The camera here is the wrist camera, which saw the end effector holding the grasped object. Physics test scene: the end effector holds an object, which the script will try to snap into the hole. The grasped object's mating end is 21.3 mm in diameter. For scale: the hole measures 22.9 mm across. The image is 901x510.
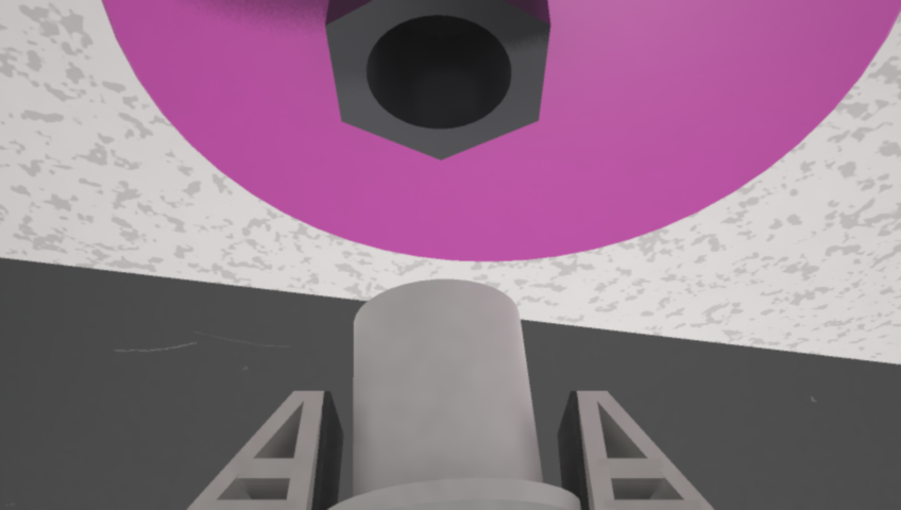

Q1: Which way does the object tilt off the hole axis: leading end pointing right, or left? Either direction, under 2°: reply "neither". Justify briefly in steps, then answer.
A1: Leading end at (437, 323)
20 mm back along its center line: (447, 478)
If it were straight, that would be at (435, 477)
The difference has a component of 12.2 px right
At about 8.85 px/mm, that's 12.2 / 8.85 = 1.4 mm
Its back end leans asin(1.4 / 20) = 4° that way, so its leading end points left
Answer: Left

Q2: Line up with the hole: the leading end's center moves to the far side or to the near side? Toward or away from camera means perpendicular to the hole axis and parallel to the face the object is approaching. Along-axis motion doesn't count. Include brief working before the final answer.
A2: Leading end at (437, 323), hole at (439, 76)
Gap along the axis ≈ 42.4 mm
Pushed straight in, it lands at (439, 97)
Its miss has a component of 21.3 px to the far side
Scale that way ≈ 4.8 px/mm
Offset = 21.3 / 4.8 = 4.4 mm
Answer: Near side
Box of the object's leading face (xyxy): [354, 278, 519, 361]
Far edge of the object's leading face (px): (436, 361)
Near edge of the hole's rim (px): (439, 15)
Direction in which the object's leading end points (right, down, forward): [-0.07, -0.82, 0.57]
